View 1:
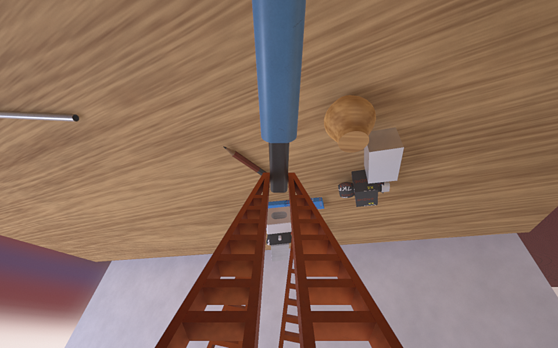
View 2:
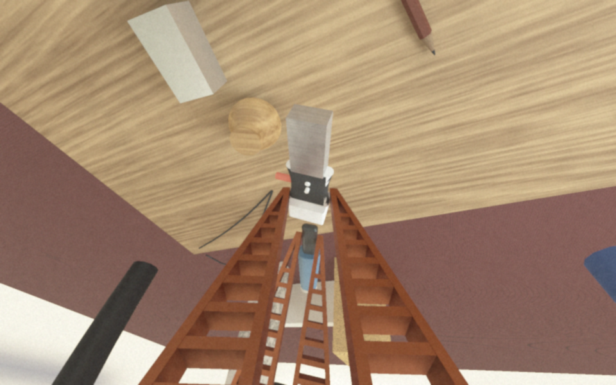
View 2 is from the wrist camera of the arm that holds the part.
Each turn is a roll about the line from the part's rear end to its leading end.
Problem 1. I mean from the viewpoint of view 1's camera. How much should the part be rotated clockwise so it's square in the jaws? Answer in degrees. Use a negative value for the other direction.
16
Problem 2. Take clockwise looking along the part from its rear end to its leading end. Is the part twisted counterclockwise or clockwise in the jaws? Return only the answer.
Clockwise
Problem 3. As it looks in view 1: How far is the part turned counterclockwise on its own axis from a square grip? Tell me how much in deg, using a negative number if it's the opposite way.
16
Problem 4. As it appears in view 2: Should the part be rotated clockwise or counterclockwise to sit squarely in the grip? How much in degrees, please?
16° counterclockwise
